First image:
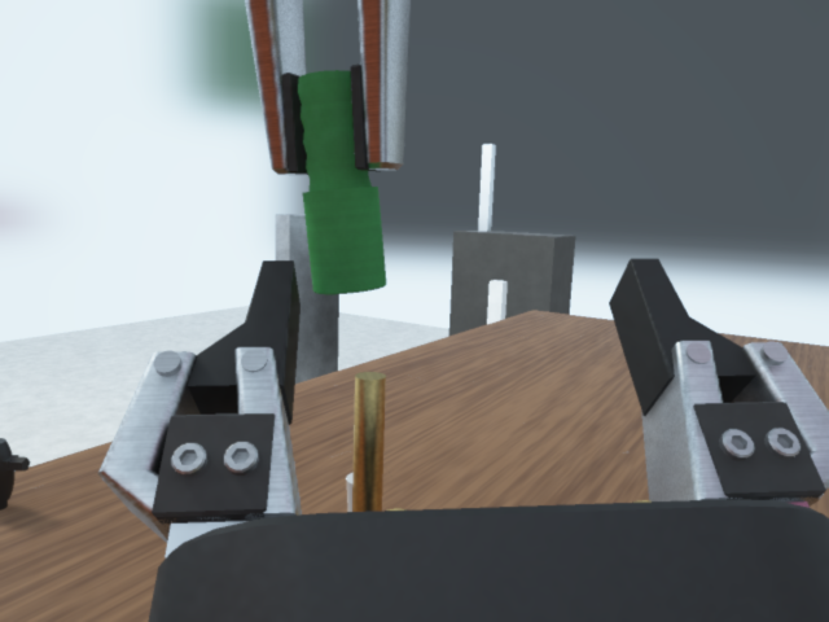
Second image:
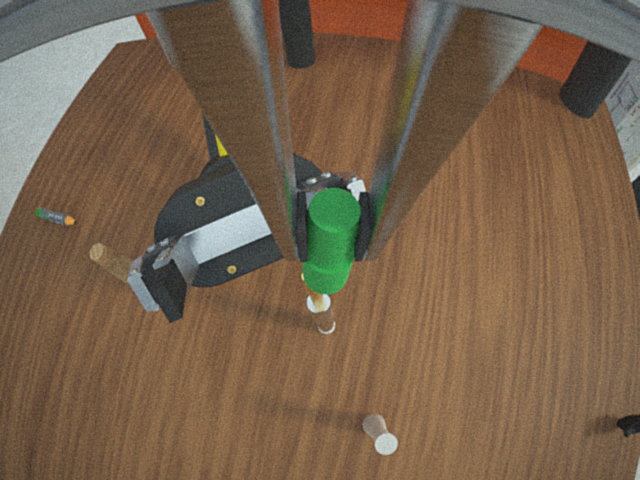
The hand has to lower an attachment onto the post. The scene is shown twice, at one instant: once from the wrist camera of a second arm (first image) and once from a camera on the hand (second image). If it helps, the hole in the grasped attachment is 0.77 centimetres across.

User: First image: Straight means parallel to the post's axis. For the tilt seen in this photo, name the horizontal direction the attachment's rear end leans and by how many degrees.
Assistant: Left, 7°
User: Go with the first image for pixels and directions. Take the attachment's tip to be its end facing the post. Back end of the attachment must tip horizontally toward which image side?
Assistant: Right
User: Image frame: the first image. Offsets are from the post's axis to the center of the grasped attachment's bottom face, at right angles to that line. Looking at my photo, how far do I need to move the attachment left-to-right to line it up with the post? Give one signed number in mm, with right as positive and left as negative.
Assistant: +5.2 mm
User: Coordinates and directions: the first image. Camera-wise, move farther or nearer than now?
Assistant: Nearer
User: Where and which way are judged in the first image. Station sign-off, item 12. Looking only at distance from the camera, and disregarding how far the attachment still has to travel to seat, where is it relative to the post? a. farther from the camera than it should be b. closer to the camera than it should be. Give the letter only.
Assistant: a
